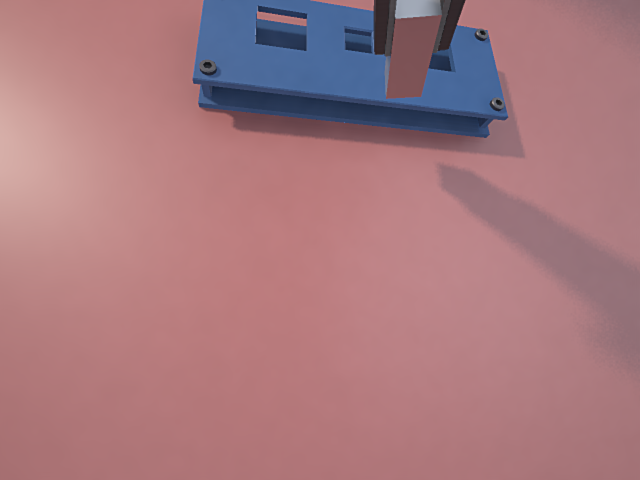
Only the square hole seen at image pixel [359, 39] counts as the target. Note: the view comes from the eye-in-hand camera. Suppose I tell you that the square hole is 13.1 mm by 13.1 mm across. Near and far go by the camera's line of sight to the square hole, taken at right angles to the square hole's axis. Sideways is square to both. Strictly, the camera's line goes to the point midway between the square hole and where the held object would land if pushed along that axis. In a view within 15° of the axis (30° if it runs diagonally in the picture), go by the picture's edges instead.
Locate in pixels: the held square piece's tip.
(402, 84)

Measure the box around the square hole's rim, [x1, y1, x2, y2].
[344, 26, 374, 52]

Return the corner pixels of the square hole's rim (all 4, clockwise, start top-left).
(344, 26), (372, 31), (374, 52), (345, 48)

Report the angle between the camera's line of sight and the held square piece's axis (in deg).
44.2°

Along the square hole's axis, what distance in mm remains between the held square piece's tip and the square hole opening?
15.1 mm

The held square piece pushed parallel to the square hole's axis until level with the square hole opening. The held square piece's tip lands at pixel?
(387, 111)

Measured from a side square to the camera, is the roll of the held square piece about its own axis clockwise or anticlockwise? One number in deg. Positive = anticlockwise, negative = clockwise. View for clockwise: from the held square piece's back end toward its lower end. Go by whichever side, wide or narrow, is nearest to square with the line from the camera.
10.9

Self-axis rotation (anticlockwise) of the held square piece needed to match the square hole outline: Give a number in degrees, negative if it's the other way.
2.1

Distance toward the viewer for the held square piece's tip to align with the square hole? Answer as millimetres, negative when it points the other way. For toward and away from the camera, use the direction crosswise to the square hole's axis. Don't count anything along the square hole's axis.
-31.7

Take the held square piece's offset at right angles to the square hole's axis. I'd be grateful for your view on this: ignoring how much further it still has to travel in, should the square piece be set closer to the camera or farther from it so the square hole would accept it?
farther

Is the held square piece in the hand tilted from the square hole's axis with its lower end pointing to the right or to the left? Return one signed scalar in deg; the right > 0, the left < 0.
15.1
